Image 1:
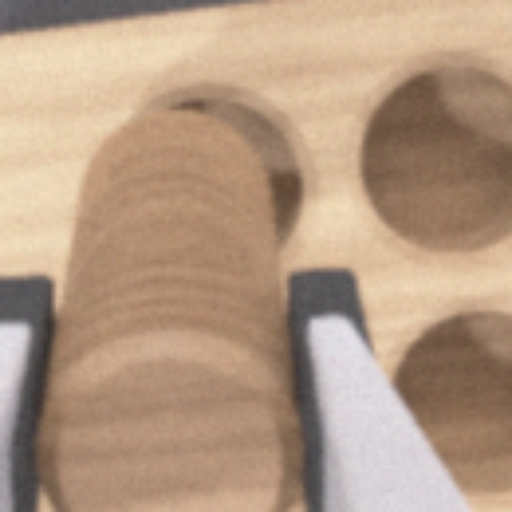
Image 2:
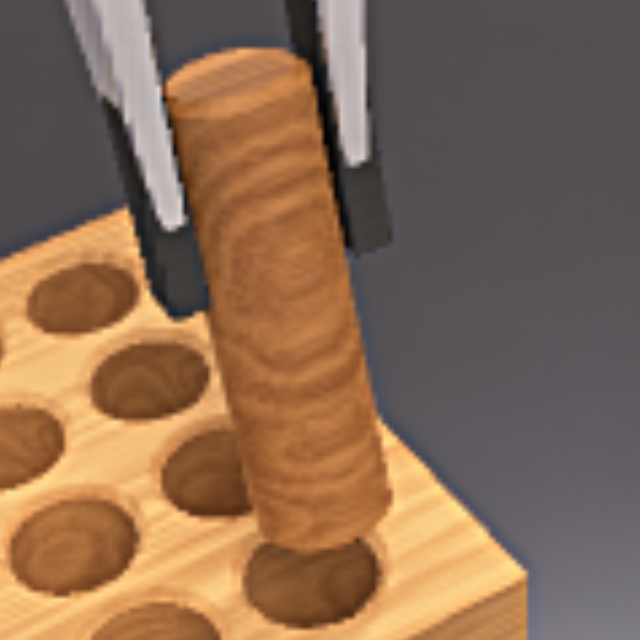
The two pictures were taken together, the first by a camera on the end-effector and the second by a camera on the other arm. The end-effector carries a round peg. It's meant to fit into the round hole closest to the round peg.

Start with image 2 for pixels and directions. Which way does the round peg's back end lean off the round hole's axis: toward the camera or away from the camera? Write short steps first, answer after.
Tip at (326, 517)
50 mm back along its center line: (261, 225)
If it were straight, that would be at (301, 255)
The difference has a component of 41.4 px away from the camera
At about 4.38 px/mm, that's 41.4 / 4.38 = 9.5 mm
Its back end leans asin(9.5 / 50) = 11° that way, so its tip points toward the camera
Final answer: away

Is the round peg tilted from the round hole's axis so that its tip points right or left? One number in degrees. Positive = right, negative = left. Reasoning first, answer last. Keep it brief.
Tip at (326, 517)
50 mm back along its center line: (261, 225)
If it were straight, that would be at (301, 255)
The difference has a component of 36.7 px left
At about 7.36 px/mm, that's 36.7 / 7.36 = 5.0 mm
Its back end leans asin(5.0 / 50) = 6° that way, so its tip points right
Final answer: 6

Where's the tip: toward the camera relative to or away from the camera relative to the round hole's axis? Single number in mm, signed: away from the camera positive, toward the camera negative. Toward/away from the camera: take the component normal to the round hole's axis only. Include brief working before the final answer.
Tip at (326, 517), round hole at (310, 567)
Gap along the axis ≈ 9.6 mm
Pushed straight in, it lands at (331, 560)
Its miss has a component of 4.6 px away from the camera
Scale that way ≈ 4.67 px/mm
Offset = 4.6 / 4.67 = 1.0 mm
Final answer: 1.0
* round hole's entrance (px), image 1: (209, 192)
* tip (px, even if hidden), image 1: (175, 197)
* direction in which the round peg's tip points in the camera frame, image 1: [0.02, -0.30, 0.95]
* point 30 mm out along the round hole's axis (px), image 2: (293, 425)
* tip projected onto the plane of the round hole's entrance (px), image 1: (178, 191)

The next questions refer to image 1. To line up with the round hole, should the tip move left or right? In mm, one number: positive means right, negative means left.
3.5
